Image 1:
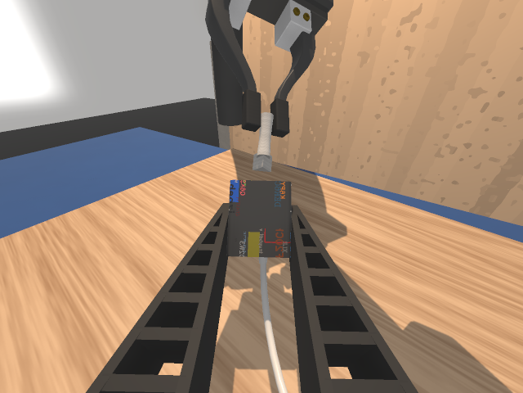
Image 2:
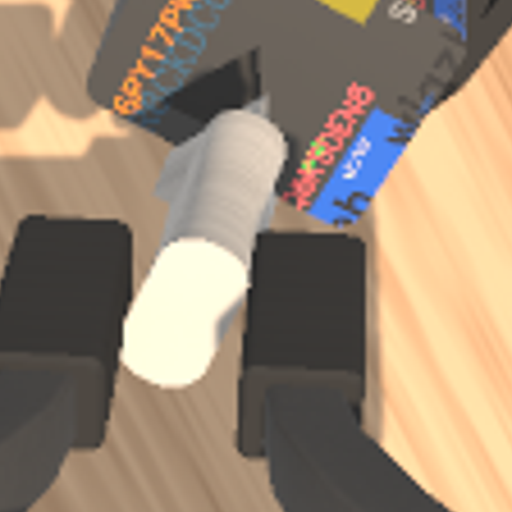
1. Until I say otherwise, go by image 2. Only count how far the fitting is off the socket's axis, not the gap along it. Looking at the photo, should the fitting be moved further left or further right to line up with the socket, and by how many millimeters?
Further left, 2.1 mm
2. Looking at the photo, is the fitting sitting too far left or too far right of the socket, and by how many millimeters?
Too far right, 2.1 mm
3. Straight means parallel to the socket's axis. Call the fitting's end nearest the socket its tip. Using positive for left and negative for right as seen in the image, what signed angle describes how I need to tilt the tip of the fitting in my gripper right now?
3.2°
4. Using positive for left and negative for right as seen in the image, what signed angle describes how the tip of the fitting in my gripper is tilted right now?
-3.2°
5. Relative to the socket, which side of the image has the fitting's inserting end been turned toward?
Right
